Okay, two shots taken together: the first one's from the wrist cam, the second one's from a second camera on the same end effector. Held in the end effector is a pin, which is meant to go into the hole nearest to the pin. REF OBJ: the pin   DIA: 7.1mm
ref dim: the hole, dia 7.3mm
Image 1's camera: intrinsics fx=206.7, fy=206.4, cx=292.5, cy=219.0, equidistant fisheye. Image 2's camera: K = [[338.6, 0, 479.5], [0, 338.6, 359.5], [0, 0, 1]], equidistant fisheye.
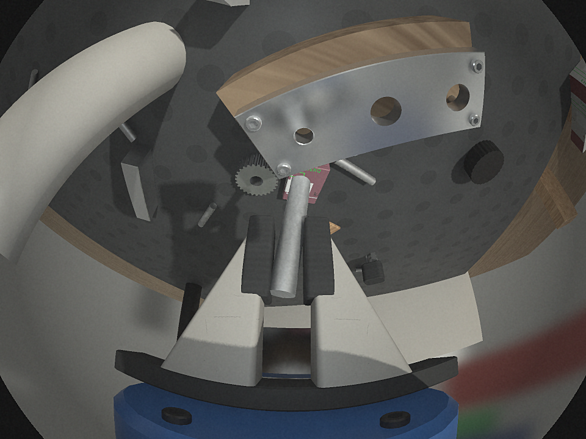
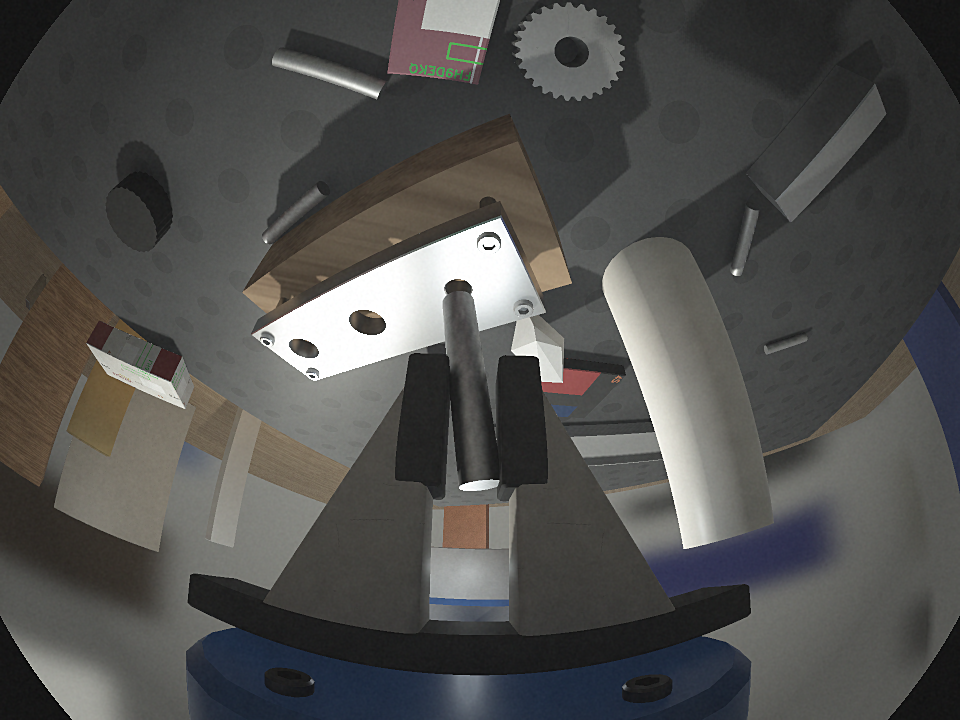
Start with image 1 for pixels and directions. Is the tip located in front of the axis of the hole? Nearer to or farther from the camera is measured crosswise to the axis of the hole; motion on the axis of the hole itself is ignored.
no
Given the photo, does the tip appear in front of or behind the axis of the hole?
behind
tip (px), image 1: (300, 182)
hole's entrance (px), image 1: (304, 136)
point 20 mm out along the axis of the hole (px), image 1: (305, 170)
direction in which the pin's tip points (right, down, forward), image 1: [0.14, -0.80, 0.58]
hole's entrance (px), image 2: (458, 289)
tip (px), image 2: (458, 302)
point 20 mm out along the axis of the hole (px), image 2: (454, 347)
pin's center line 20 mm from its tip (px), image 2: (467, 378)
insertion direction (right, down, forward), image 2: [0.01, -0.82, 0.57]
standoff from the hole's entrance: 15 mm
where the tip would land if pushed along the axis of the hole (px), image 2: (461, 260)
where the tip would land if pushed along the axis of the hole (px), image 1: (300, 157)
